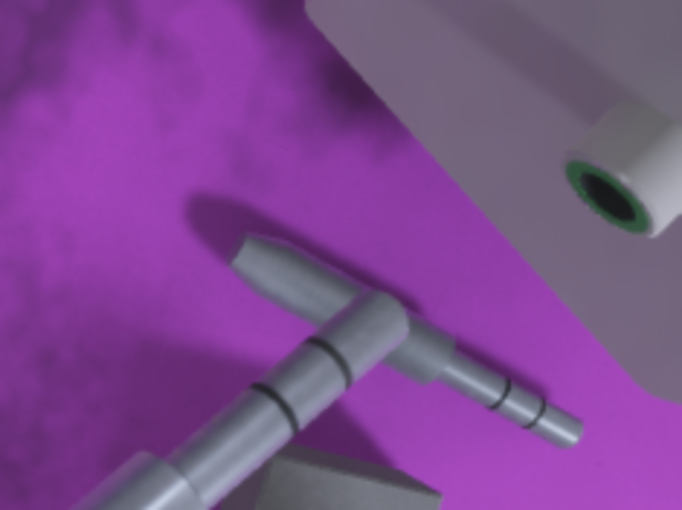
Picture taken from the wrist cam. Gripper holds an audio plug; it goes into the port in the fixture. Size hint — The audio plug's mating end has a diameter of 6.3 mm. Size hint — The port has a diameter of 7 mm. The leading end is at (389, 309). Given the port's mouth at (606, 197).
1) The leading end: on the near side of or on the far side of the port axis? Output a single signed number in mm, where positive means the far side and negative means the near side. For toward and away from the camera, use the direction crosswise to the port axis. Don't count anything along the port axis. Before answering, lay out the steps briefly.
Leading end at (389, 309), port at (606, 197)
Gap along the axis ≈ 23.8 mm
Pushed straight in, it lands at (567, 135)
Its miss has a component of 20.6 px to the near side
Scale that way ≈ 3.87 px/mm
Offset = 20.6 / 3.87 = 5.3 mm
Final answer: -5.3

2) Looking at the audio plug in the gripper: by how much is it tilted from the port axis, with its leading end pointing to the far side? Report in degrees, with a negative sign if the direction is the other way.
21

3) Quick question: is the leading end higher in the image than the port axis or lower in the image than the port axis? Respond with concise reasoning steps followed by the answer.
Leading end at (389, 309), port at (606, 197)
Gap along the axis ≈ 23.8 mm
Pushed straight in, it lands at (567, 135)
Its miss has a component of 71.4 px toward the top of the picture
Scale that way ≈ 10.22 px/mm
Offset = 71.4 / 10.22 = 7.0 mm
Final answer: higher

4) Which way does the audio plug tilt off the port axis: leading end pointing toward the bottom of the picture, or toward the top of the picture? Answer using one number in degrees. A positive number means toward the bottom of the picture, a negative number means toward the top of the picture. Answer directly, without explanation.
3

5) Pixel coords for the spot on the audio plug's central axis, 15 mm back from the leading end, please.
(284, 399)

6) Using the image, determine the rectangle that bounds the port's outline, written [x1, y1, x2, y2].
[578, 172, 635, 221]

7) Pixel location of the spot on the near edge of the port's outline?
(617, 188)

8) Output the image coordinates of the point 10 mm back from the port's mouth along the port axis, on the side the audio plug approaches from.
(533, 268)
